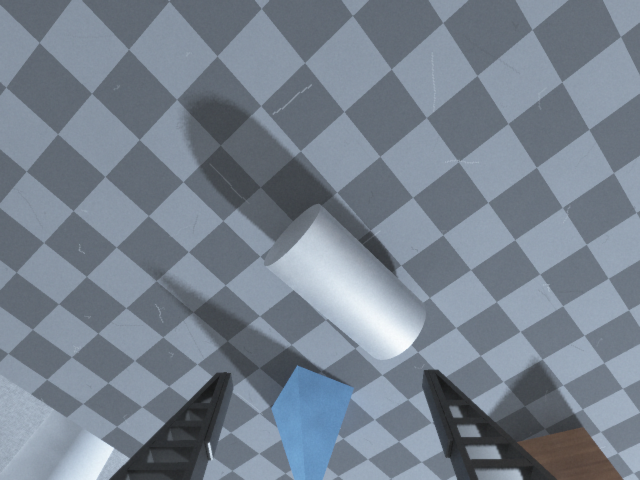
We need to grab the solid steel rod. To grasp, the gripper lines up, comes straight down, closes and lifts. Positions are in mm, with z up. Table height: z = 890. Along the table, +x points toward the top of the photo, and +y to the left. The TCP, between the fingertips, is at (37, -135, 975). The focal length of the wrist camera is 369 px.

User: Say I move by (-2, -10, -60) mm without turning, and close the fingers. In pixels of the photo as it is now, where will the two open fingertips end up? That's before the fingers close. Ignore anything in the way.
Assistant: (282, 291) and (412, 289)

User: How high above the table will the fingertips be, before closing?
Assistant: 25 mm

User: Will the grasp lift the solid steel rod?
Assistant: No
